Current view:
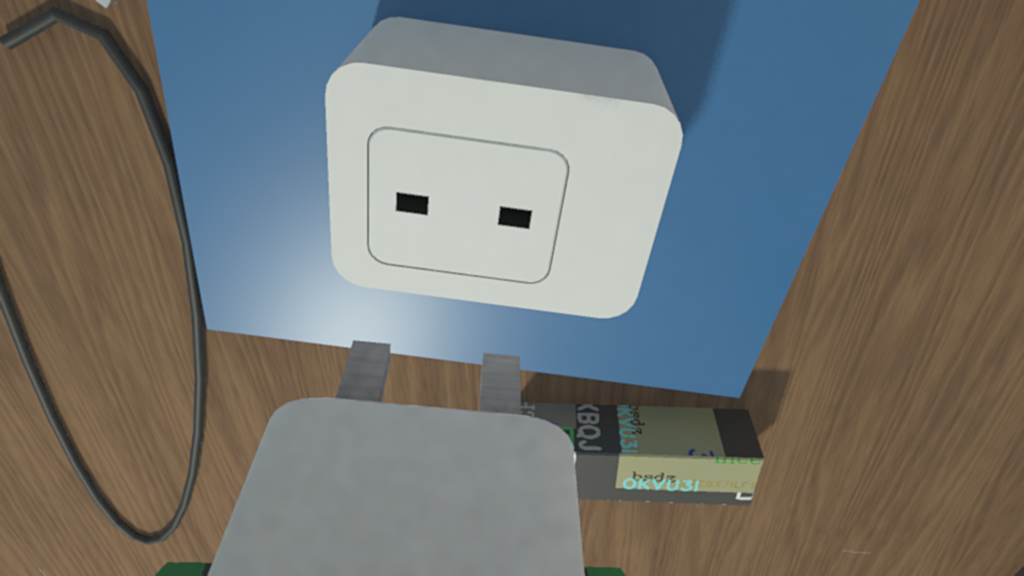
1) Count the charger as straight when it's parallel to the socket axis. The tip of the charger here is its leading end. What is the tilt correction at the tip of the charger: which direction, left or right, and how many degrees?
Right, 3°
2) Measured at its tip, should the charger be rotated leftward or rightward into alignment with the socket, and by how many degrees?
Rightward, 3°
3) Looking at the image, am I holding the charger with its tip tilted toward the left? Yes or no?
Yes
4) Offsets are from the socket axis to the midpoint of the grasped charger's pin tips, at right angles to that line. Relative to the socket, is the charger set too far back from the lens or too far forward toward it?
Too far back from the lens, 7.2 mm.
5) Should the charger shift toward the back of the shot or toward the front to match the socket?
Toward the front
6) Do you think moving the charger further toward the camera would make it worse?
No
